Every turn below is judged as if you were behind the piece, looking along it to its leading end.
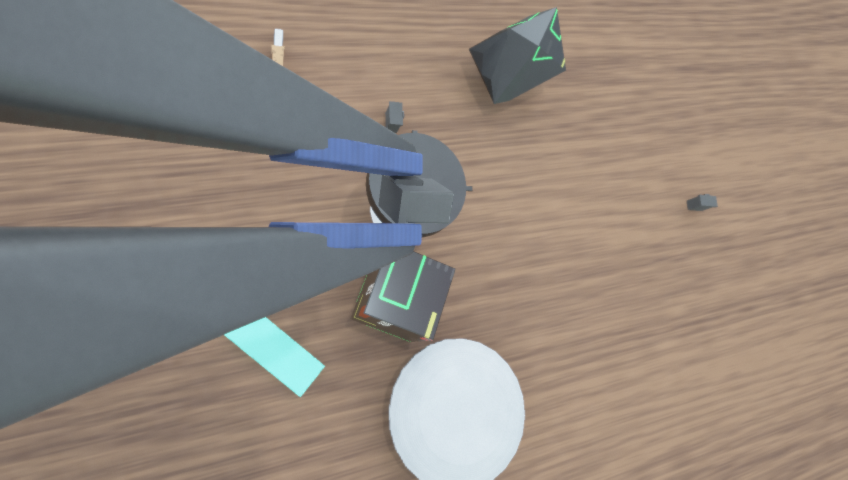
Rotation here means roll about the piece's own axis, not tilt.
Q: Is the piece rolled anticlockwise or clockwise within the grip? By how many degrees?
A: clockwise, 18.7°
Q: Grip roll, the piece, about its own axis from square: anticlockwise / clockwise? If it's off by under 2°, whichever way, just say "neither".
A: clockwise
